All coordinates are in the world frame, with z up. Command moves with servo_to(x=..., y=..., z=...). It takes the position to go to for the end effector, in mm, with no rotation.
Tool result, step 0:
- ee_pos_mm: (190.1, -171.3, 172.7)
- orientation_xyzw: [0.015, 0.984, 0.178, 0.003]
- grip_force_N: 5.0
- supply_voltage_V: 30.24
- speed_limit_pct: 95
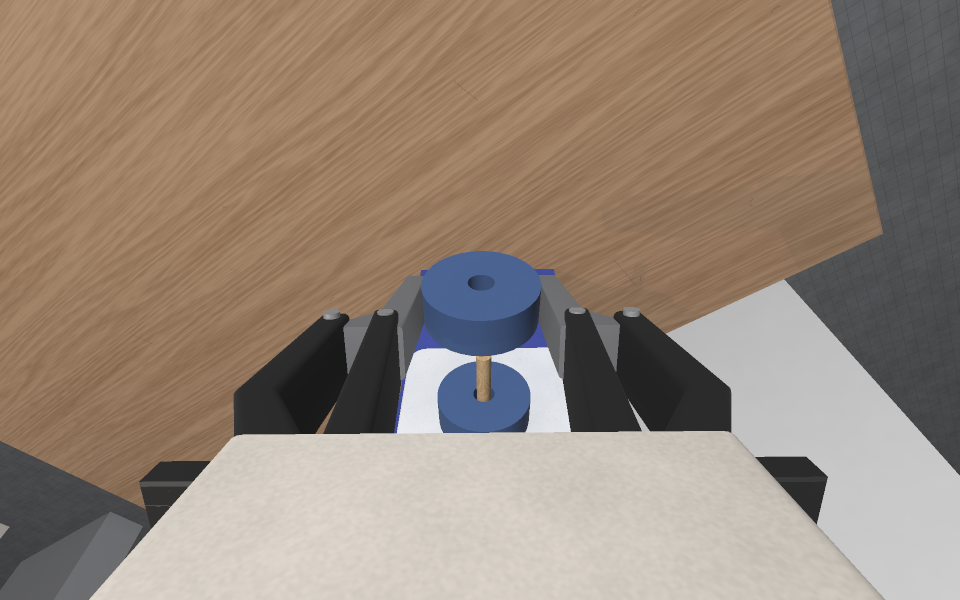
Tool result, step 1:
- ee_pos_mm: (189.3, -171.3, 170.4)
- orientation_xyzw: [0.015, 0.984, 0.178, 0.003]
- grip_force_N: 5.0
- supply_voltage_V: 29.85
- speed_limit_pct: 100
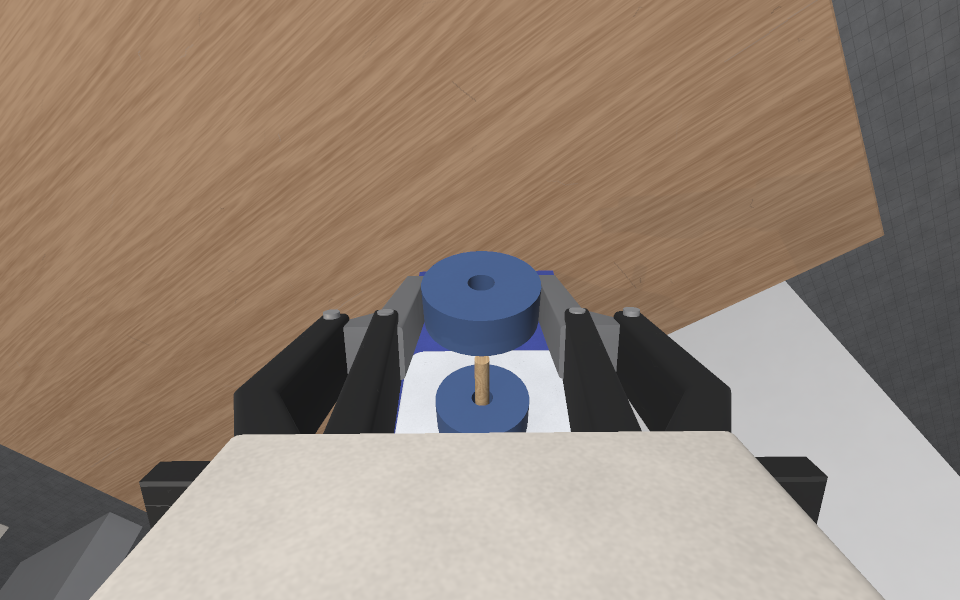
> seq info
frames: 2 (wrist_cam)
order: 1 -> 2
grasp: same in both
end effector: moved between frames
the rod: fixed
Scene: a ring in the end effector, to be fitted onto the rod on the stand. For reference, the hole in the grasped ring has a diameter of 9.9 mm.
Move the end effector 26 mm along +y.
servo_to(x=189.3, y=-145.3, z=170.4)
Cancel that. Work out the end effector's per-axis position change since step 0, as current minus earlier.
(-0.8, 0.0, -2.3)
